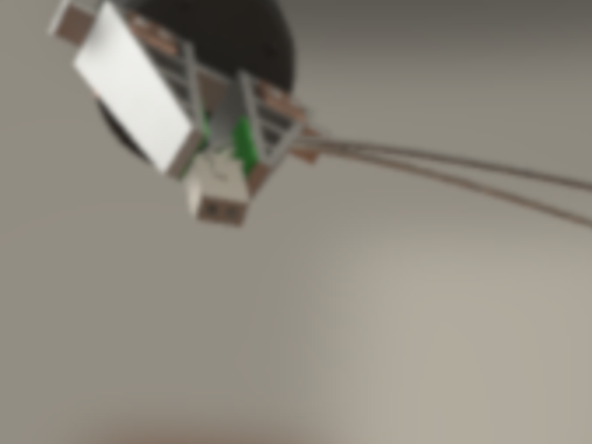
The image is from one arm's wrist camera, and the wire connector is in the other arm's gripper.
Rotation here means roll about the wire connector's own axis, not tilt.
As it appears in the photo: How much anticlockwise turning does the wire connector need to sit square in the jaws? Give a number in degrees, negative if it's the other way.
-17
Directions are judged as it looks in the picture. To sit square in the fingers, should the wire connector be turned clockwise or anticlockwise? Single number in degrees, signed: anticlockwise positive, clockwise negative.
-17
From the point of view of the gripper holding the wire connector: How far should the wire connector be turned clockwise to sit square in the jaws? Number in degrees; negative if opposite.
-17
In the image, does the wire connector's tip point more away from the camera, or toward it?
toward
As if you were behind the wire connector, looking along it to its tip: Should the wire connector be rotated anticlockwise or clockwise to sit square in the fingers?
anticlockwise
